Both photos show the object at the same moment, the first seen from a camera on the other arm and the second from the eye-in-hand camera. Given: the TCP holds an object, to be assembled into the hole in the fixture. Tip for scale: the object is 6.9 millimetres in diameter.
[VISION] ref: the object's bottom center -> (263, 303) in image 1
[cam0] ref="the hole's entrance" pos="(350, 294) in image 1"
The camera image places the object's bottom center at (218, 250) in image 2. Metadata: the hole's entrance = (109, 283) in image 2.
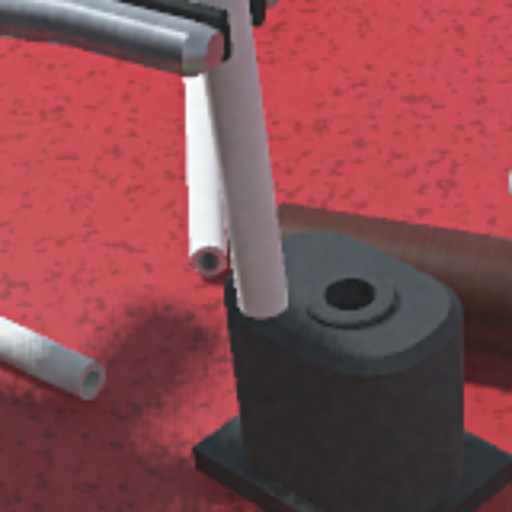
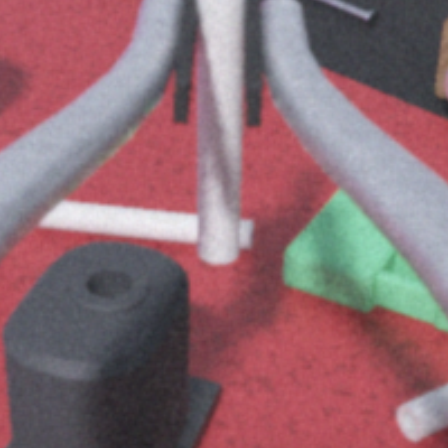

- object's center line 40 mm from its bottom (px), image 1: (223, 29)
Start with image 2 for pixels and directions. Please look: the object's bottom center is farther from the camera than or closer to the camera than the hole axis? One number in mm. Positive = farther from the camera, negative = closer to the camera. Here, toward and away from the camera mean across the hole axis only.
-4.9
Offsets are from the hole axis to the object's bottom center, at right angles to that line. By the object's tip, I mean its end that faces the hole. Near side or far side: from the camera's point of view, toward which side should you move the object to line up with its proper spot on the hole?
Far side
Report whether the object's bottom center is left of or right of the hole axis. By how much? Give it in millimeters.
right, 18.3 mm
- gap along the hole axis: 10.2 mm
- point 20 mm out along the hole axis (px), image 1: (342, 177)
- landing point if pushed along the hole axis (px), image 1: (270, 361)
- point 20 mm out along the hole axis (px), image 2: (106, 184)
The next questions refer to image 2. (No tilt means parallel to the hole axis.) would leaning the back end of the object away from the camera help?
yes
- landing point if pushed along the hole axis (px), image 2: (217, 300)
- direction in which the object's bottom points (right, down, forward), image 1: [0.03, 0.69, 0.72]
